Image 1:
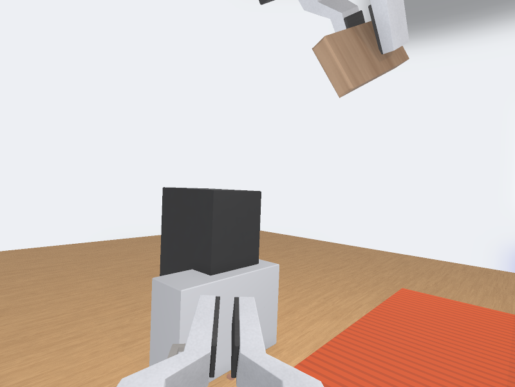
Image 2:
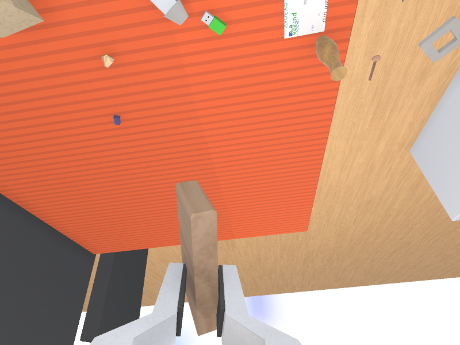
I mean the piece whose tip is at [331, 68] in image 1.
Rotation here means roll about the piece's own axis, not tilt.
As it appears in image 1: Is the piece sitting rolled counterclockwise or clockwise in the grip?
Counterclockwise
